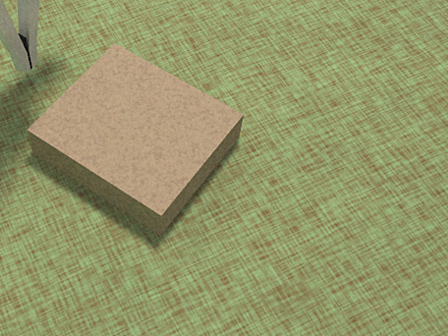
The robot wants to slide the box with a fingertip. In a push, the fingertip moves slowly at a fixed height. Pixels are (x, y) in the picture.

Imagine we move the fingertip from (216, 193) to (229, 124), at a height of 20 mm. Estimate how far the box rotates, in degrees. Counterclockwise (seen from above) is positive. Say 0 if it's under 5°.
9
